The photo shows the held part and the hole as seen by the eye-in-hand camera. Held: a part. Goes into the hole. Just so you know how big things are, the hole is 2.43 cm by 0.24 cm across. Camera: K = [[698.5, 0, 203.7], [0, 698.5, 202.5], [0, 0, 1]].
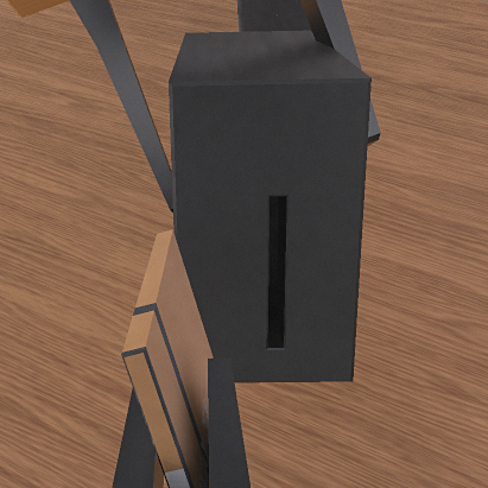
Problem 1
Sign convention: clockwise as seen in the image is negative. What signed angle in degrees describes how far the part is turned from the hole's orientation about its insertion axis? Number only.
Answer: 15

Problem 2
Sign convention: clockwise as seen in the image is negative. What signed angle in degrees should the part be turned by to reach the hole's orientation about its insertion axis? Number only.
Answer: -15

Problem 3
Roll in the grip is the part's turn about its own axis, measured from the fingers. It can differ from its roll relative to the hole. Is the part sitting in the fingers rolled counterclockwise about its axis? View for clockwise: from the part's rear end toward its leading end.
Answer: yes

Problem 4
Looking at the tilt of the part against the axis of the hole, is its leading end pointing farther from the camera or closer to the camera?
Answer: farther

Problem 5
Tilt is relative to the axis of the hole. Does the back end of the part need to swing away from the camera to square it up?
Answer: Yes
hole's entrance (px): (277, 275)
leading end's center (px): (191, 314)
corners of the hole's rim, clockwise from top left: (269, 197), (287, 196), (283, 348), (268, 348)
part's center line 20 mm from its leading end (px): (182, 397)
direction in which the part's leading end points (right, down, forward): [0.03, -0.28, 0.96]
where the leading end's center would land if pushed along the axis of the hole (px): (193, 278)
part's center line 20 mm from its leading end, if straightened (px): (186, 407)
